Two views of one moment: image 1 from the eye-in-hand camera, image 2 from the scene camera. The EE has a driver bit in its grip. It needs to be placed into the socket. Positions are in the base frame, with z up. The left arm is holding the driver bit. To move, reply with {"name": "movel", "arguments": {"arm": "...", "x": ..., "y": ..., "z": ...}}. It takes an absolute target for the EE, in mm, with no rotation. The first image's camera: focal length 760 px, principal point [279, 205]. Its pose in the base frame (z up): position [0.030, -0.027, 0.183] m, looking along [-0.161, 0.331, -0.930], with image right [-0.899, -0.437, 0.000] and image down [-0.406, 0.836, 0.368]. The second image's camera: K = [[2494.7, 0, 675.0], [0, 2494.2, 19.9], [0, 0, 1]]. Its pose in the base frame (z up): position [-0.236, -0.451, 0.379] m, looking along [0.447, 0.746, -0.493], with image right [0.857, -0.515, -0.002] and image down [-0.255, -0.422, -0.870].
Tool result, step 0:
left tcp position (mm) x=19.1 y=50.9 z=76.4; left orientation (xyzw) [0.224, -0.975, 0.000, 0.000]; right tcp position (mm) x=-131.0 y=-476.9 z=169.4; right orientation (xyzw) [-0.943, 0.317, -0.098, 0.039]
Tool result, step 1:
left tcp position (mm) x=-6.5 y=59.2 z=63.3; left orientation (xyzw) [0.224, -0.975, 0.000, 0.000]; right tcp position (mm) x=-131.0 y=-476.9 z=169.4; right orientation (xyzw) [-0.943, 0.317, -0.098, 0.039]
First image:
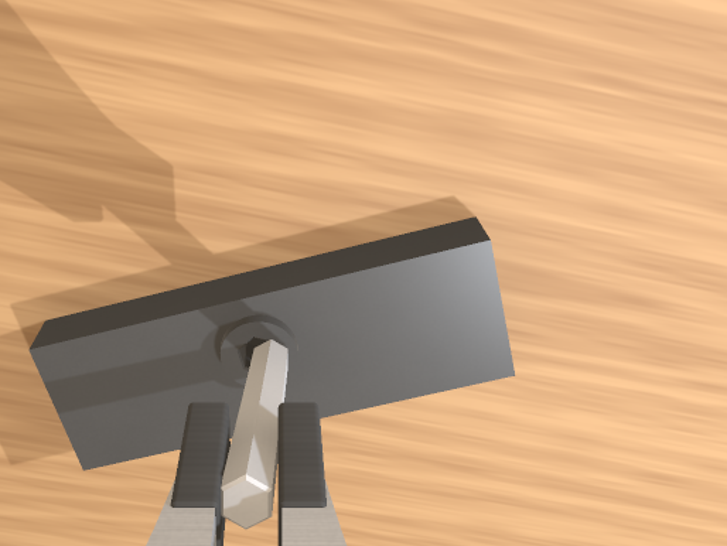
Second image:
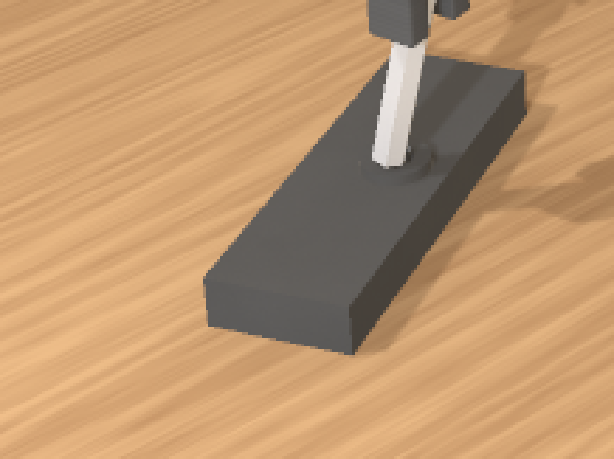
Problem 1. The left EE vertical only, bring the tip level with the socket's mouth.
{"name": "movel", "arguments": {"arm": "left", "x": -6.5, "y": 59.2, "z": 62.2}}
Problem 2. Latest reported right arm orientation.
[-0.943, 0.317, -0.098, 0.039]
